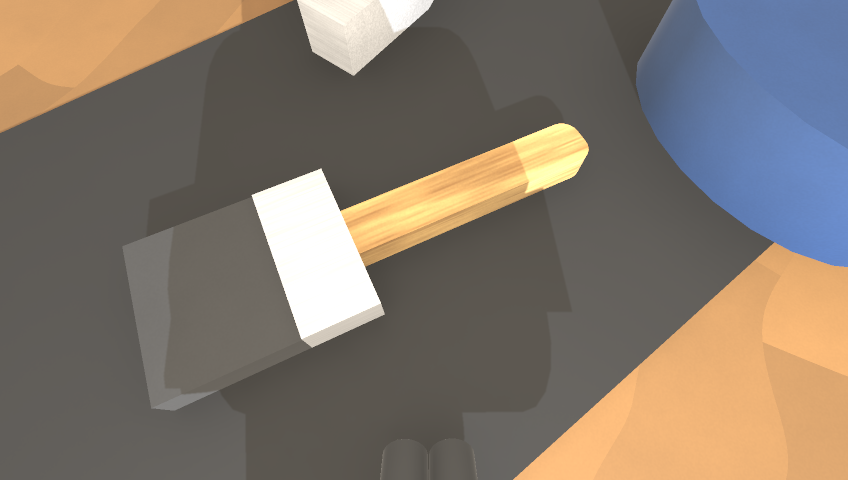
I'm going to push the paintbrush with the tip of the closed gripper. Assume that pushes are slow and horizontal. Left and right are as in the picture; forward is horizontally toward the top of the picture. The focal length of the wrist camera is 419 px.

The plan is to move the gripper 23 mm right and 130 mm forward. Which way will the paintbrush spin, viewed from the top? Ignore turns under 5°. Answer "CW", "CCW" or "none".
CCW

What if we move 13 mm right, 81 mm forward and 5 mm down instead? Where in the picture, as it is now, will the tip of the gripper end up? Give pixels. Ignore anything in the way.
(463, 214)
